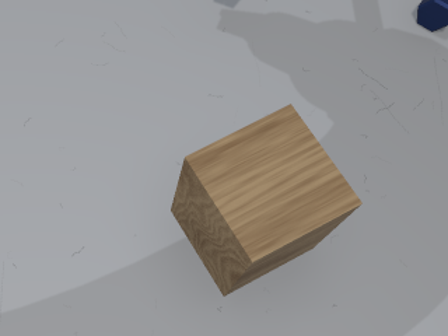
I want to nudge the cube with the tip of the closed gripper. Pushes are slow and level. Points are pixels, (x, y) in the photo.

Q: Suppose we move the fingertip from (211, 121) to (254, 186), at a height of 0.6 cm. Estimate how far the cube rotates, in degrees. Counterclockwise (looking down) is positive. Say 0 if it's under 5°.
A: -24
